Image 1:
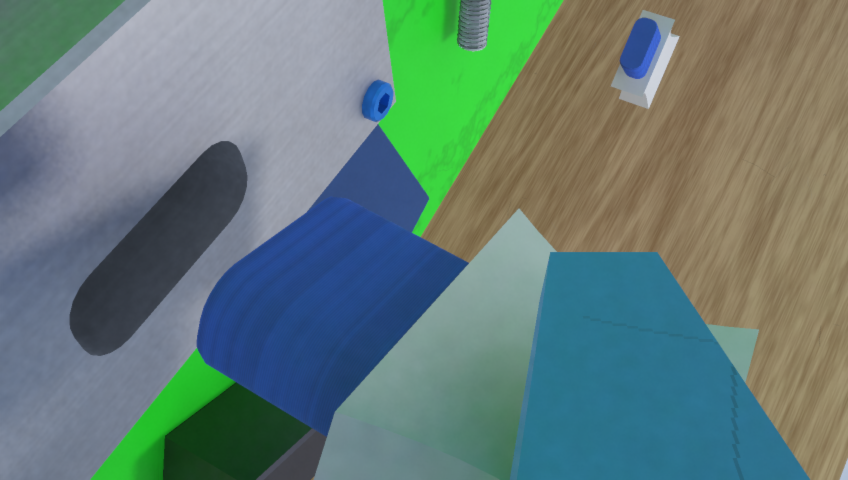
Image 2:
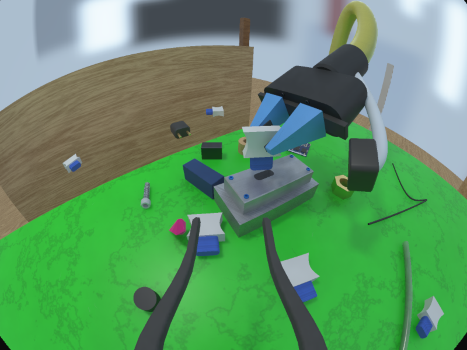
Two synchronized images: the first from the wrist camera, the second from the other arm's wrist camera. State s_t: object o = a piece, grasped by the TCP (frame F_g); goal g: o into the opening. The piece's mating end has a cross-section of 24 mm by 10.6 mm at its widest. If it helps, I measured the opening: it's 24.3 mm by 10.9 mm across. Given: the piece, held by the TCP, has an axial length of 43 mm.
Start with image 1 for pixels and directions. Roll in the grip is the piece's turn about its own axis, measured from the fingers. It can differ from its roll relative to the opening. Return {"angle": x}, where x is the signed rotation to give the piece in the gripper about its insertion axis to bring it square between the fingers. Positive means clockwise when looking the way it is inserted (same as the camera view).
{"angle": -27}
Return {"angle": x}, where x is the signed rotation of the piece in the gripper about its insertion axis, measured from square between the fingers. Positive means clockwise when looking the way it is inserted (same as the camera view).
{"angle": 27}
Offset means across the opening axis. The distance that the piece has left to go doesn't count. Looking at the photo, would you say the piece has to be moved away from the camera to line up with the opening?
No
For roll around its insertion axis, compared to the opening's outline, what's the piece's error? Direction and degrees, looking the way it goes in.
Clockwise 27°
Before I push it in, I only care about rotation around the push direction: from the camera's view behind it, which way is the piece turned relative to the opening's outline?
Clockwise
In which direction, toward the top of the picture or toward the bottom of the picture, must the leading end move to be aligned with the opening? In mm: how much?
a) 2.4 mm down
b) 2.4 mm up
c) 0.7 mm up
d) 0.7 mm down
a
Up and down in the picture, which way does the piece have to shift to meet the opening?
Down
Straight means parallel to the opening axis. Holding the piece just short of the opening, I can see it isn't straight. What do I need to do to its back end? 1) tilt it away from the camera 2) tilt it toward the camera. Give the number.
2
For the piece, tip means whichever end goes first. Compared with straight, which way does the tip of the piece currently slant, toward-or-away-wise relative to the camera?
Toward the camera
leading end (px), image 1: (273, 270)
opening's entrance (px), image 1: (166, 245)
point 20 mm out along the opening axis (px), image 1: (338, 332)
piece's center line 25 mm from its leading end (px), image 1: (500, 398)
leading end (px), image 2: (261, 167)
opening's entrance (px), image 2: (264, 174)
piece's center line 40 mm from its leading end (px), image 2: (262, 131)
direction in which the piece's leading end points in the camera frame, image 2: [0.05, 0.85, 0.52]
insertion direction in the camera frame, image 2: [-0.02, 0.78, 0.62]
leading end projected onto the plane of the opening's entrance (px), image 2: (260, 174)
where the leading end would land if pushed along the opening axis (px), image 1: (198, 233)
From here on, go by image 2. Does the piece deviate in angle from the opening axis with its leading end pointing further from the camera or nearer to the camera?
nearer
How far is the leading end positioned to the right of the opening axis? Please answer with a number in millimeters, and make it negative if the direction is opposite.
-4.4
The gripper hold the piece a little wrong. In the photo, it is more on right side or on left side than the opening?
Left side
